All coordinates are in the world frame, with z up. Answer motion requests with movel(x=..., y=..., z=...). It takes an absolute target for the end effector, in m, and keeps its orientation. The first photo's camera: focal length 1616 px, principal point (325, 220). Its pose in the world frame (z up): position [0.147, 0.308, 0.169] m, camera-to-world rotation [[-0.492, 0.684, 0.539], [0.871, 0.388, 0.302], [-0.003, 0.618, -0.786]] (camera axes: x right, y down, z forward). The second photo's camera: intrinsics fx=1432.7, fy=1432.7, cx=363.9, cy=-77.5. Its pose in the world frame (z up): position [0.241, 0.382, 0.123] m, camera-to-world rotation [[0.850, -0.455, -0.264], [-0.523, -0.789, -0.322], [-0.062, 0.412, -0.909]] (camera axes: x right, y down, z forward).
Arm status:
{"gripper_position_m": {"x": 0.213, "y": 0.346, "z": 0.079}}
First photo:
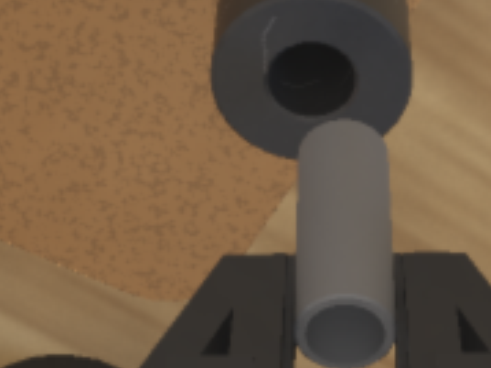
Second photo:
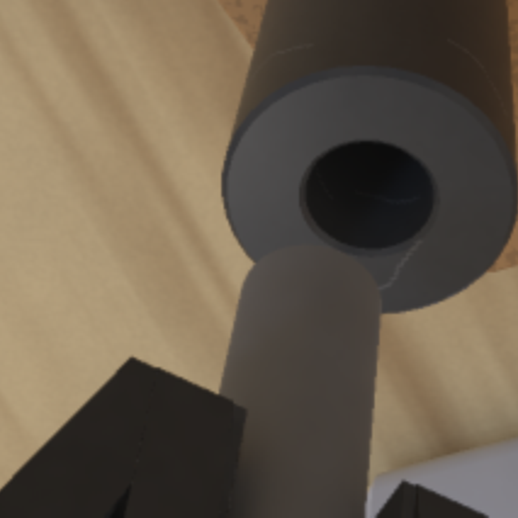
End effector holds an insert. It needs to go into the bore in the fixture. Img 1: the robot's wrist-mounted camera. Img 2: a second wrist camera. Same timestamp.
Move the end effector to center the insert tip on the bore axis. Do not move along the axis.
movel(x=0.214, y=0.344, z=0.079)
